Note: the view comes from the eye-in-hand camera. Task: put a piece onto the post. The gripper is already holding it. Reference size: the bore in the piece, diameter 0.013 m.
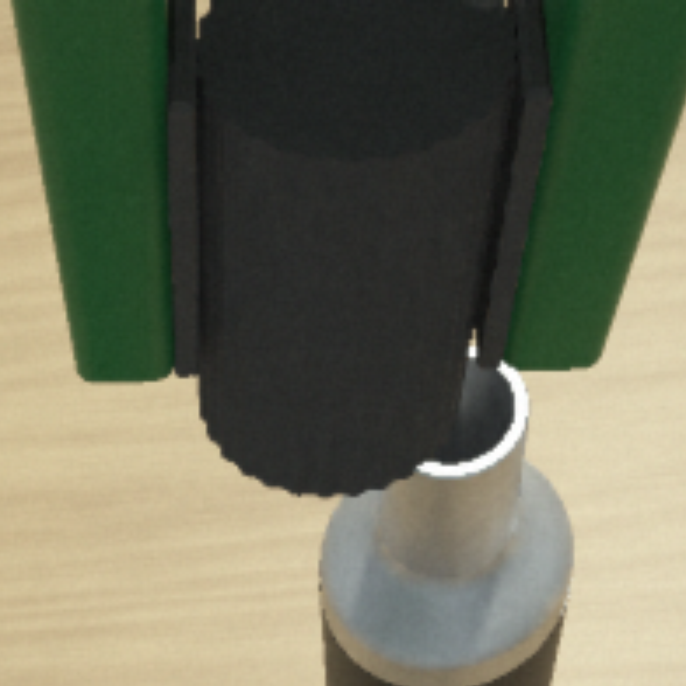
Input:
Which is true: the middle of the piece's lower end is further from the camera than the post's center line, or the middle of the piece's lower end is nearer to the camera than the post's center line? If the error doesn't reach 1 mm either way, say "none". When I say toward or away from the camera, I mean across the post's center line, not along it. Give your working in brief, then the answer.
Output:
Bottom at (329, 395), post at (454, 410)
Gap along the axis ≈ 10.0 mm
Pushed straight on, it lands at (333, 486)
Its miss has a component of 67.7 px nearer to the camera
Scale that way ≈ 11.85 px/mm
Offset = 67.7 / 11.85 = 5.7 mm
So: Nearer
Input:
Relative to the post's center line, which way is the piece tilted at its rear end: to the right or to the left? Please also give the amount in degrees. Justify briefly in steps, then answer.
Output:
Bottom at (329, 395)
20 mm back along its center line: (350, 107)
If it were straight, that would be at (317, 157)
The difference has a component of 32.8 px to the right
At about 17.27 px/mm, that's 32.8 / 17.27 = 1.9 mm
Its rear end leans asin(1.9 / 20) = 5° that way, so its bottom points to the left
So: 5° right
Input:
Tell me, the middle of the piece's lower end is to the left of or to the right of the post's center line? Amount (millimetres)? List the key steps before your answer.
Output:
Bottom at (329, 395), post at (454, 410)
Gap along the axis ≈ 10.0 mm
Pushed straight on, it lands at (333, 486)
Its miss has a component of 120.6 px to the left
Scale that way ≈ 13.22 px/mm
Offset = 120.6 / 13.22 = 9.1 mm
So: 9.1 mm left
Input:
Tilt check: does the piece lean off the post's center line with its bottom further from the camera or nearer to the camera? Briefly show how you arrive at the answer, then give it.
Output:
Bottom at (329, 395)
20 mm back along its center line: (350, 107)
If it were straight, that would be at (317, 157)
The difference has a component of 52.5 px further from the camera
At about 15.01 px/mm, that's 52.5 / 15.01 = 3.5 mm
Its rear end leans asin(3.5 / 20) = 10° that way, so its bottom points nearer to the camera
So: Nearer
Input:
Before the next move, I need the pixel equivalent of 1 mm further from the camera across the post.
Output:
11.8
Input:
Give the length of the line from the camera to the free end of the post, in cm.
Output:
14.0 cm
